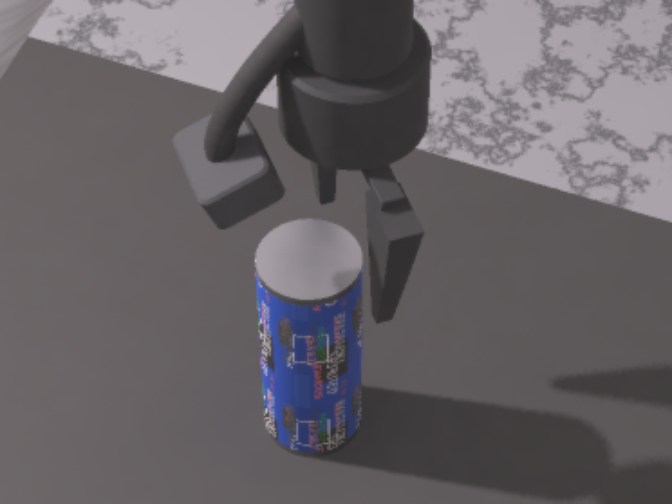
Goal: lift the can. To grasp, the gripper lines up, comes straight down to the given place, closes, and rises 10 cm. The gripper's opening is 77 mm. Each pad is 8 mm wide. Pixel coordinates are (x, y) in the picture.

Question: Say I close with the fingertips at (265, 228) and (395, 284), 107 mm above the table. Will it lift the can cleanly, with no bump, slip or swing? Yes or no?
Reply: No
